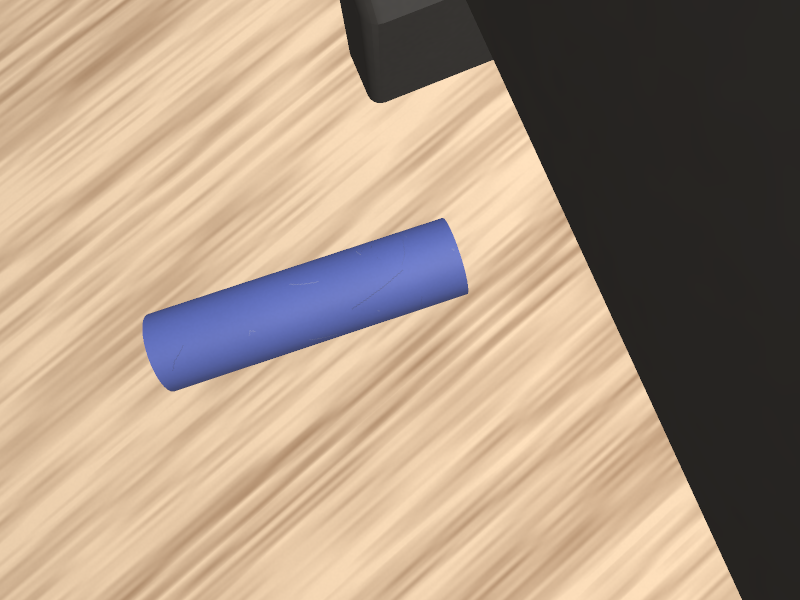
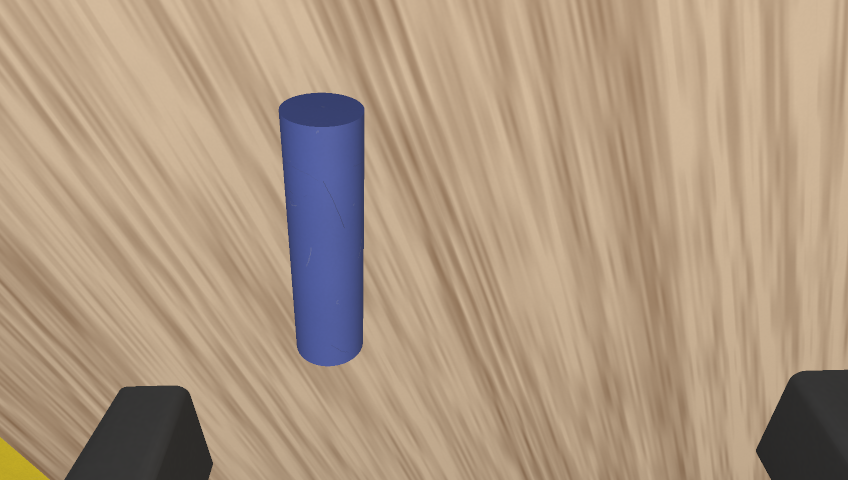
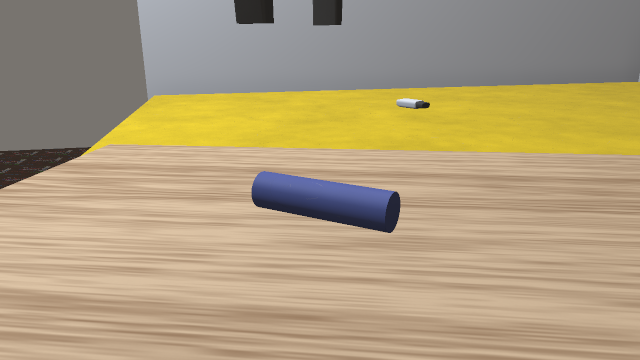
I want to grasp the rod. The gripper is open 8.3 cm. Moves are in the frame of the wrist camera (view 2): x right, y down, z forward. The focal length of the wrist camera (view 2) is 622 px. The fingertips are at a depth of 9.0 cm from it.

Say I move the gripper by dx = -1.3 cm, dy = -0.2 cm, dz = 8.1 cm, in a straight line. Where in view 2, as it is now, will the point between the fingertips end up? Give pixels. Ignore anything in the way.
[409, 328]

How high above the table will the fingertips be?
4.0 cm

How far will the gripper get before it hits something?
All the way
